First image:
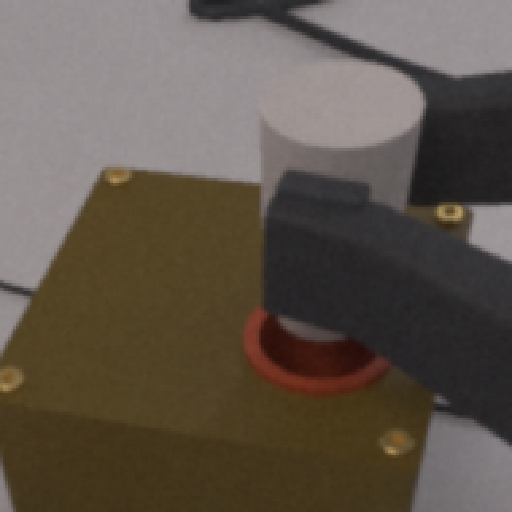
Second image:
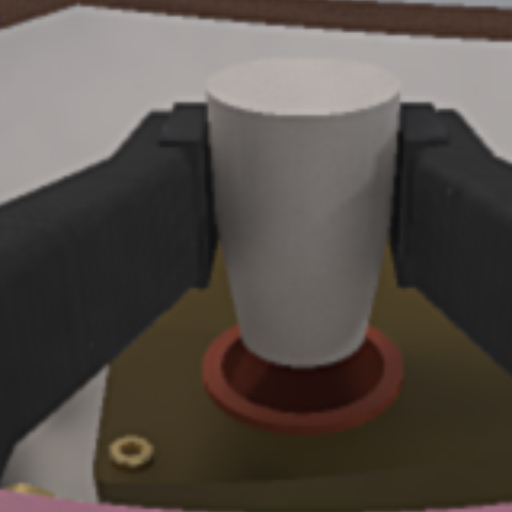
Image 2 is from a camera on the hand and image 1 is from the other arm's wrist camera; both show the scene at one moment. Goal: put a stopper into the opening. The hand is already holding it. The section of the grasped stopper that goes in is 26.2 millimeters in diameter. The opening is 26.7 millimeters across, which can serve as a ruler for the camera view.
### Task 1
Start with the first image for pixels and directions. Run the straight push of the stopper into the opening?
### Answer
Yes. It's lined up and straight, so push it straight in.
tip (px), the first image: (323, 308)
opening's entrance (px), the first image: (321, 335)
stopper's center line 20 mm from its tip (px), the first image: (331, 221)
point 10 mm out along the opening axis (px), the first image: (324, 296)
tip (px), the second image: (303, 330)
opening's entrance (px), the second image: (302, 363)
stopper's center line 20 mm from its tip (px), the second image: (303, 224)
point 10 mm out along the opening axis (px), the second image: (303, 315)
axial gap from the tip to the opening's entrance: 7.0 mm
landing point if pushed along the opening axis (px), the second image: (302, 363)
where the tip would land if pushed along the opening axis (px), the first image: (321, 335)
